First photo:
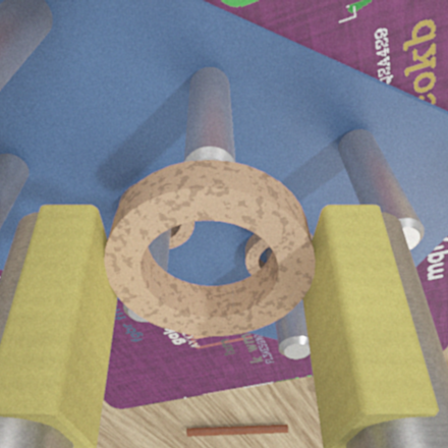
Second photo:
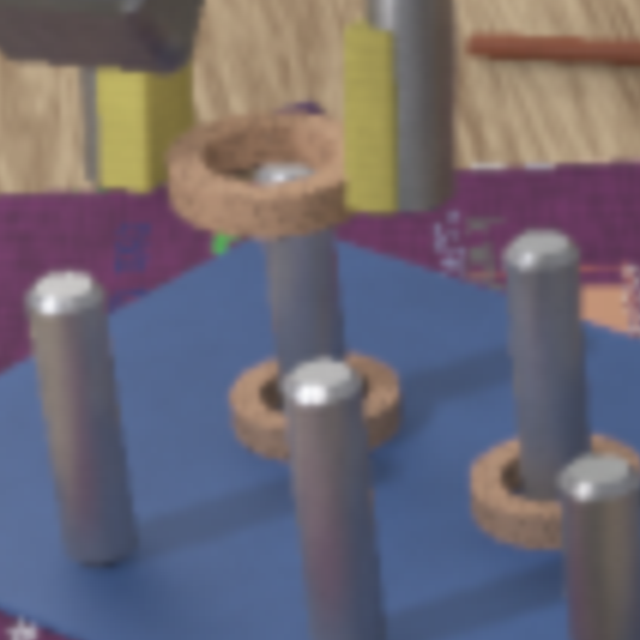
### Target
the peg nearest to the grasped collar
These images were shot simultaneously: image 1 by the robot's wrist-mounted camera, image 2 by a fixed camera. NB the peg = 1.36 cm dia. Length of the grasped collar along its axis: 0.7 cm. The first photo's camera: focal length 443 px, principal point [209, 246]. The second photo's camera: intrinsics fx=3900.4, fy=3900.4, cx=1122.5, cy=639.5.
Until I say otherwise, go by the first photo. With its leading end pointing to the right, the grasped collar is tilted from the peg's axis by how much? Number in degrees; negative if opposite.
+1

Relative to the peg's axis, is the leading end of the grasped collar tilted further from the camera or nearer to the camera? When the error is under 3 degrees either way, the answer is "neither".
neither

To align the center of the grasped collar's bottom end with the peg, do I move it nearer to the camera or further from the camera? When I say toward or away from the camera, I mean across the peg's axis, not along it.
Further
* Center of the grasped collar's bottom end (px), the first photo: [210, 243]
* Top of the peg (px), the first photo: [209, 174]
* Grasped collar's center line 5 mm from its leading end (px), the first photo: [209, 263]
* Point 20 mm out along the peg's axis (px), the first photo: [209, 224]
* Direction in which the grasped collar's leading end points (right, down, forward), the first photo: [0.02, -0.68, 0.74]
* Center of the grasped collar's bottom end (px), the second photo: [272, 193]
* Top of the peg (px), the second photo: [321, 373]
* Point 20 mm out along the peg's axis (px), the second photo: [310, 269]
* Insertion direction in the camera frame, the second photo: [-0.02, 0.85, 0.53]
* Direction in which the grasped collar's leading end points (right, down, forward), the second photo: [-0.04, 0.84, 0.54]
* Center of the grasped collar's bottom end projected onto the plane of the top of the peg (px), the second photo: [295, 408]
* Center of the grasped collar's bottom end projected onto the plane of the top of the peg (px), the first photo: [210, 128]
